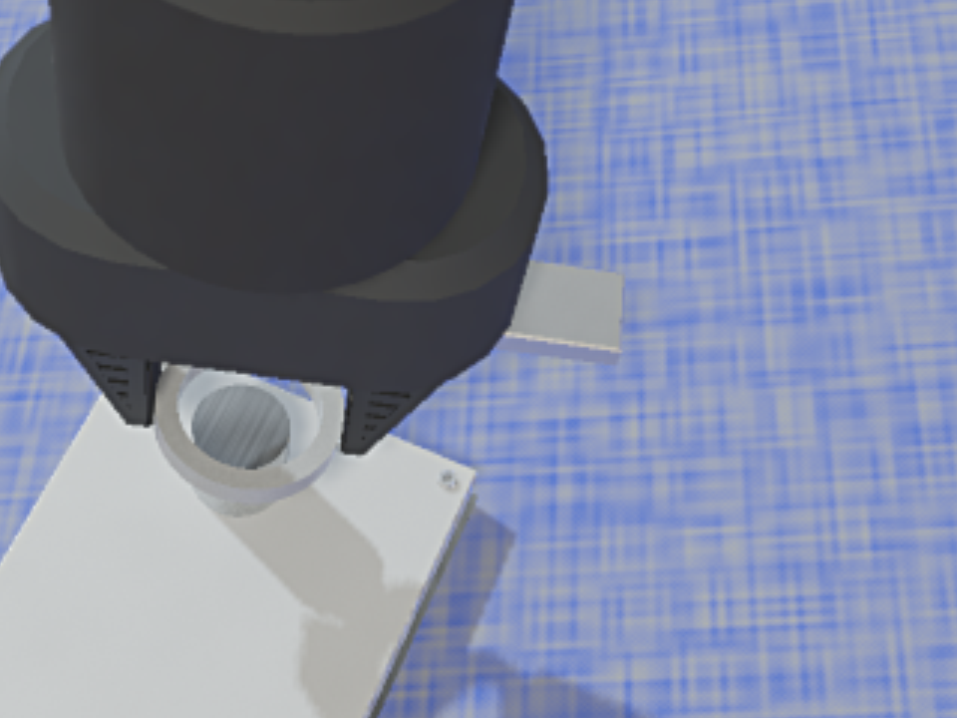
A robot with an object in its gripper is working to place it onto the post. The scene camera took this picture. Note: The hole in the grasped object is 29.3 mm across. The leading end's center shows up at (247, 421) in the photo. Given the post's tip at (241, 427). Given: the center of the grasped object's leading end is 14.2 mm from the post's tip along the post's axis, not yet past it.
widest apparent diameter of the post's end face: 99 px
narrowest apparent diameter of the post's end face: 86 px
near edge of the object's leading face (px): (241, 503)
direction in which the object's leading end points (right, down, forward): [-0.24, 0.49, 0.84]
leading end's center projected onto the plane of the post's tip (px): (245, 453)
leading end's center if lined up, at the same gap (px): (243, 394)
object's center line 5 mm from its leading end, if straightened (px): (248, 409)

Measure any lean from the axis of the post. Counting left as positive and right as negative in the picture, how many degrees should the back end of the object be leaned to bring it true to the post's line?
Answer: 4°

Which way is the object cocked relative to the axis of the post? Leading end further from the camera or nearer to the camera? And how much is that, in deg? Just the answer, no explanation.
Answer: nearer, 1°

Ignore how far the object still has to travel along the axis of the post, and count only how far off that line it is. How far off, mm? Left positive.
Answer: -1 mm

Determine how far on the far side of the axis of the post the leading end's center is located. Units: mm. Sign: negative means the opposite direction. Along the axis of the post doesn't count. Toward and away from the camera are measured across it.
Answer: -6
